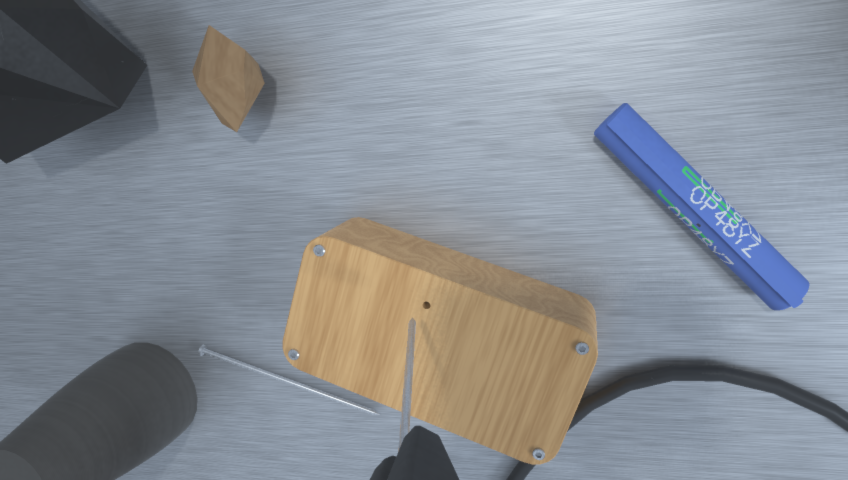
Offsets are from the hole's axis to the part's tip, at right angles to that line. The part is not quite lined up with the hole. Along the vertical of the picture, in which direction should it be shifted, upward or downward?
Downward

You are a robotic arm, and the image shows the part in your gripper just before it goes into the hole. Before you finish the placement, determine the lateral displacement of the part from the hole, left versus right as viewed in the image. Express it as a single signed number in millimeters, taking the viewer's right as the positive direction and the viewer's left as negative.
-0.9 mm

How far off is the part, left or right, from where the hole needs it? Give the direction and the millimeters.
0.9 mm left

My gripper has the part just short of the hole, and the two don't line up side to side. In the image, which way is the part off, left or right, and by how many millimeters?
Left, 0.9 mm

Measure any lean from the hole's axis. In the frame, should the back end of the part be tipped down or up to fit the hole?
up

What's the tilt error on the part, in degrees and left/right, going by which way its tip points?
13.6° left
